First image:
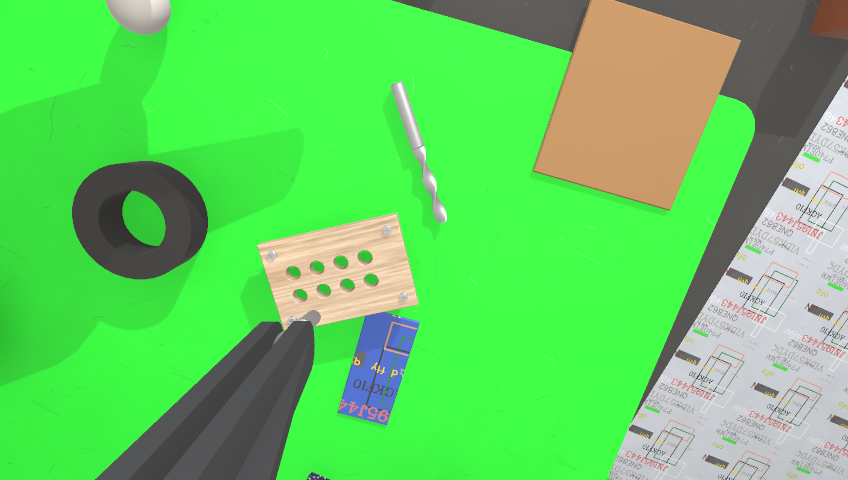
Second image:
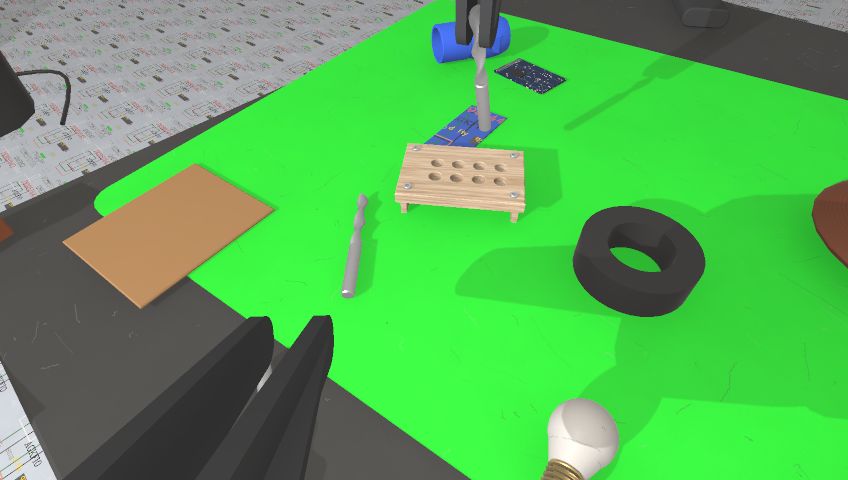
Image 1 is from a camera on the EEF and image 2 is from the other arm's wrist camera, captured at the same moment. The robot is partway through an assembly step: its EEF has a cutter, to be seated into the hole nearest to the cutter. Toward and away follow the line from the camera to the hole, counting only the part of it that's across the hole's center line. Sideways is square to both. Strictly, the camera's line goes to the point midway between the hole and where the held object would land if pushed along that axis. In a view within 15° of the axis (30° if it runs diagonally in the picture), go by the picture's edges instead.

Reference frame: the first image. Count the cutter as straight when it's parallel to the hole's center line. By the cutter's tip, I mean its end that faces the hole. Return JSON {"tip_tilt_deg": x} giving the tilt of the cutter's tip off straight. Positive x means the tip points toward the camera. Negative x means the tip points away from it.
{"tip_tilt_deg": -16}

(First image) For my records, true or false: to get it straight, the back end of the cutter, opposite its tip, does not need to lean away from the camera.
False

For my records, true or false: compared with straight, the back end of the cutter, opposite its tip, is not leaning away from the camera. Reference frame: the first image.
True

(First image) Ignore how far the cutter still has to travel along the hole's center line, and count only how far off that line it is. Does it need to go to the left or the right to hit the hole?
left

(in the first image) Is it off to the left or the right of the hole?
right

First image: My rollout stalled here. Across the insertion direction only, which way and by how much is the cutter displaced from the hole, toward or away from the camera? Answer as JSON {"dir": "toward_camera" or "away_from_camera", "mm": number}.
{"dir": "away_from_camera", "mm": 3}
